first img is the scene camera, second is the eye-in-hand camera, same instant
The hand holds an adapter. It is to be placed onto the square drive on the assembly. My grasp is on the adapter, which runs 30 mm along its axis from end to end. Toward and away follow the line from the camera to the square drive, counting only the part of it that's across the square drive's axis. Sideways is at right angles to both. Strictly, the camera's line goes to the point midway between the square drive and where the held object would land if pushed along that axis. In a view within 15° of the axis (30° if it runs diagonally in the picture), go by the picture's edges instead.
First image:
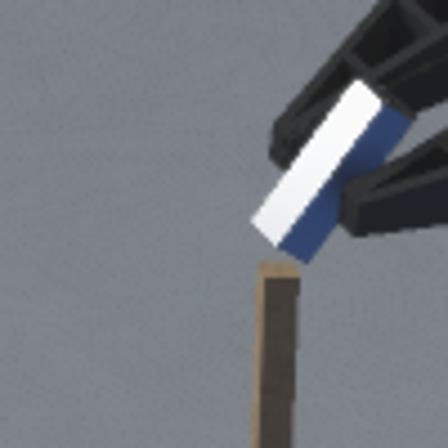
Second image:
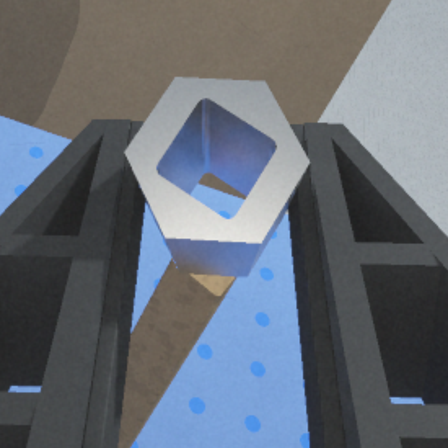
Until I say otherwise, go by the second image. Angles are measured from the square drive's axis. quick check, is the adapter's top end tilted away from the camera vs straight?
no

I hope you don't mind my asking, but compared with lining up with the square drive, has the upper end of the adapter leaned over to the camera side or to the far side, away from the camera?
Camera side

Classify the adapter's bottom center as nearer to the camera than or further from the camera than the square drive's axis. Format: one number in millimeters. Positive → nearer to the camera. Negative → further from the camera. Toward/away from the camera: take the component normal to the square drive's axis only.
-0.2

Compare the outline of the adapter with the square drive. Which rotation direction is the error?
Counterclockwise

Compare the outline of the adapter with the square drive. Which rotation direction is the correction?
Clockwise

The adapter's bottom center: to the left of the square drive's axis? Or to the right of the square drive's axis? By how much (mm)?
Left, 1.7 mm

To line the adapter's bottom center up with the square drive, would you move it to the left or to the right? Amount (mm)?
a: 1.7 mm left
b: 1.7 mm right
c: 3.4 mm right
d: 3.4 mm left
b

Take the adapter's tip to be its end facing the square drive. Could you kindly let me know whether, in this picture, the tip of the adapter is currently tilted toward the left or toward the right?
The tip is tilted toward the right.

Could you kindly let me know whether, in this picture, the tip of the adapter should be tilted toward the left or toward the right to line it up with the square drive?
The tip should be tilted toward the left.
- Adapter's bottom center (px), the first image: (281, 241)
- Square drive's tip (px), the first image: (278, 269)
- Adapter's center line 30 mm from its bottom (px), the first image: (386, 99)
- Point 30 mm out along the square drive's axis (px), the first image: (285, 106)
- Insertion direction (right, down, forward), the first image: [-0.02, 0.90, 0.44]
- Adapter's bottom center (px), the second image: (216, 215)
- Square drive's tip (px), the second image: (210, 259)
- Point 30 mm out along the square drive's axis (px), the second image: (321, 67)
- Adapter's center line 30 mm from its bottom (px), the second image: (216, 158)
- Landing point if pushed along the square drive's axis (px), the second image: (197, 249)
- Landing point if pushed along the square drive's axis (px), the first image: (280, 274)

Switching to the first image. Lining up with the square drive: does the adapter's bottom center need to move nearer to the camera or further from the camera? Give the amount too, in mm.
Further, 1.7 mm

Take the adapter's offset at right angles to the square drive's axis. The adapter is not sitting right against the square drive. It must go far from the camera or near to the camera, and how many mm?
Far from the camera, by 1.7 mm.
